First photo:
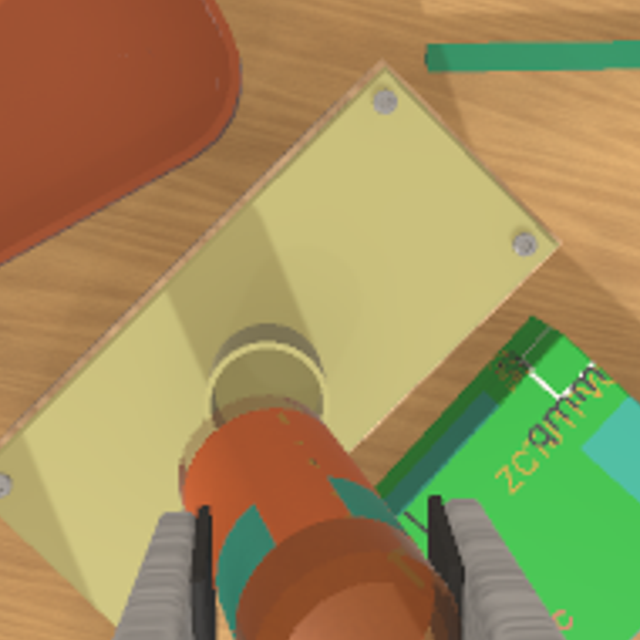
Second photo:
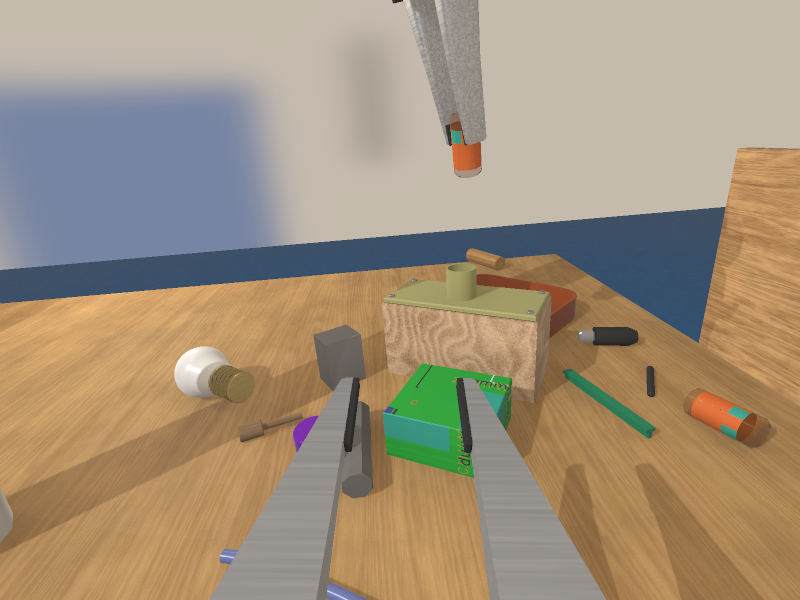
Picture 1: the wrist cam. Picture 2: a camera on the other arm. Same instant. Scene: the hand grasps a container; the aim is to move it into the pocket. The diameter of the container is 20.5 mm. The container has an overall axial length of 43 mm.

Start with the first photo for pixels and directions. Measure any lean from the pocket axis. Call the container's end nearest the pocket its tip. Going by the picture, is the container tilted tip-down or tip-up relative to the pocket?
tip-up
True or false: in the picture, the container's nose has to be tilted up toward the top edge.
False
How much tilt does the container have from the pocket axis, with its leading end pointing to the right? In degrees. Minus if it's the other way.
-14
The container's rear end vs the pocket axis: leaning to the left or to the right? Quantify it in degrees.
Right, 14 deg
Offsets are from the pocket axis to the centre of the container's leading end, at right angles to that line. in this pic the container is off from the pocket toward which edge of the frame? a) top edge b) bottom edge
a
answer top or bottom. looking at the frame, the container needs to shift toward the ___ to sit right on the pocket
bottom
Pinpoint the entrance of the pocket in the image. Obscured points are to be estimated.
[267, 404]
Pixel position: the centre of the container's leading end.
[254, 464]
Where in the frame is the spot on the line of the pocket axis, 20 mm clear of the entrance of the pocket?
[266, 429]
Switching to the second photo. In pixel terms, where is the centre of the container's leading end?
[468, 173]
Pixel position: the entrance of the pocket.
[461, 267]
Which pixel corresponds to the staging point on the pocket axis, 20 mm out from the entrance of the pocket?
[460, 243]
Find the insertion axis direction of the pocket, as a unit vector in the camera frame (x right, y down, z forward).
[0.07, 0.93, 0.36]
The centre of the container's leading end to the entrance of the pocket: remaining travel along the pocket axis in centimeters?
7.22 cm
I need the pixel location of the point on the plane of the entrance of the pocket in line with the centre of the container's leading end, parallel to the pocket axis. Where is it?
[469, 265]
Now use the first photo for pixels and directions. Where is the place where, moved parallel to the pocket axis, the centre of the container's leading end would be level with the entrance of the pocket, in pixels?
[259, 362]
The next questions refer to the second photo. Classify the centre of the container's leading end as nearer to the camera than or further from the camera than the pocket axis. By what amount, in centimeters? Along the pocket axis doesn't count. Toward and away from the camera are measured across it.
Further, 0.48 cm
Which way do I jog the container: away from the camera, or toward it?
toward
